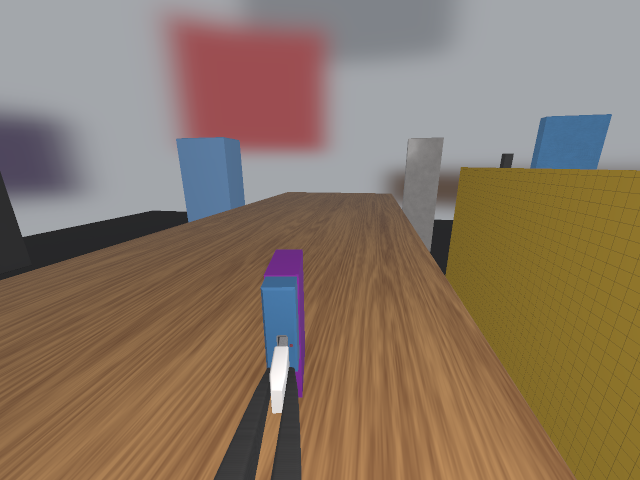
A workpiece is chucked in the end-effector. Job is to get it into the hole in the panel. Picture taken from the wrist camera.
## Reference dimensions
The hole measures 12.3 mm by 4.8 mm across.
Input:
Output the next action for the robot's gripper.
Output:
Shift the workpiece 1.0 mm left and 2.3 mm away from the camera. Then guide it straight in.
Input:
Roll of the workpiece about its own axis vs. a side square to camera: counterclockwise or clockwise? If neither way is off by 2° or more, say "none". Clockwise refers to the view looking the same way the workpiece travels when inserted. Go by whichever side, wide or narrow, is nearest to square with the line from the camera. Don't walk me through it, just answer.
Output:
counterclockwise
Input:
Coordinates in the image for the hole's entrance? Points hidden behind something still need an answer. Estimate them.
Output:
[282, 345]
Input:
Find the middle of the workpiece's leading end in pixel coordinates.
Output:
[284, 345]
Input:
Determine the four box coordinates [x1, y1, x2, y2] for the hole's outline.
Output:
[277, 336, 286, 354]
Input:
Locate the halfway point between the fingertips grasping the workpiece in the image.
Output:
[281, 372]
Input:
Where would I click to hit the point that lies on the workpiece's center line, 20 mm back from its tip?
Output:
[280, 372]
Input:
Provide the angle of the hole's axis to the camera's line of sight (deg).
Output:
38.8
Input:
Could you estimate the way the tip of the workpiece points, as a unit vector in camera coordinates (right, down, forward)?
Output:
[-0.05, -0.28, 0.96]
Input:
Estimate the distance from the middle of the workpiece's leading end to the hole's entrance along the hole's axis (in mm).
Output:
2.8
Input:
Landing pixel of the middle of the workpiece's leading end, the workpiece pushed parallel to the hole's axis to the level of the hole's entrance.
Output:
[284, 342]
